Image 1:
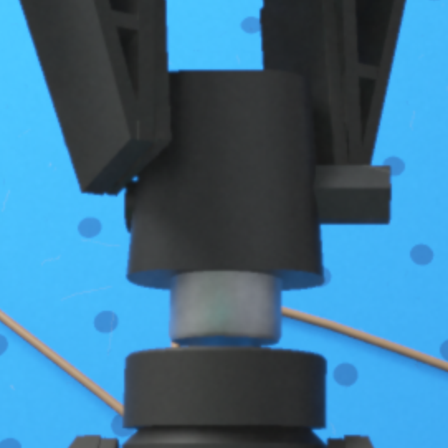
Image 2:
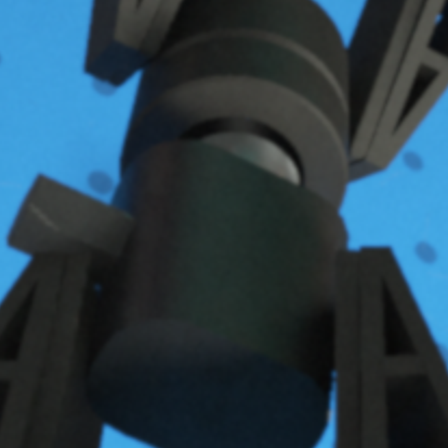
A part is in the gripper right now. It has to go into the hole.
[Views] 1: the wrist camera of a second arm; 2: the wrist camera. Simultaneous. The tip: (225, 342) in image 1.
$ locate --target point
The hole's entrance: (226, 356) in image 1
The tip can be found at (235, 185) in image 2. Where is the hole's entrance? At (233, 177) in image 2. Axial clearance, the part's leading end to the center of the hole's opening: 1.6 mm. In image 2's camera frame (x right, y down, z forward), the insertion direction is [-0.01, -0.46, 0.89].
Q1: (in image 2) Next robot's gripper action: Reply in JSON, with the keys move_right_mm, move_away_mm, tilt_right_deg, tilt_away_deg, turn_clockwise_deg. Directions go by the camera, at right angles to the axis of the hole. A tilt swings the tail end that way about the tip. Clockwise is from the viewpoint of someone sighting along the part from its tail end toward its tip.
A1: {"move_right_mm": -0.3, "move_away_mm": 0.2, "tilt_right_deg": 0, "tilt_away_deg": 0, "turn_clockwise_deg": 0}
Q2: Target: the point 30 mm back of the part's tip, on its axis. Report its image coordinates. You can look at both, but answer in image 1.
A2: (229, 91)
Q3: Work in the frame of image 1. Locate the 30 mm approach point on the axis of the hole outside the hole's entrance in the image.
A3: (231, 104)
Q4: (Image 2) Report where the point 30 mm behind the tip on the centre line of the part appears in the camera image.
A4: (209, 400)
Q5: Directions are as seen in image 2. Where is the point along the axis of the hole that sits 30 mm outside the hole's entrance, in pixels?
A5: (207, 388)
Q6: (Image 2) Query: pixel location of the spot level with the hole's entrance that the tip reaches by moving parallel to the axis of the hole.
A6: (236, 175)
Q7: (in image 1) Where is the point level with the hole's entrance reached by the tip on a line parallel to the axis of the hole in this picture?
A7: (225, 356)
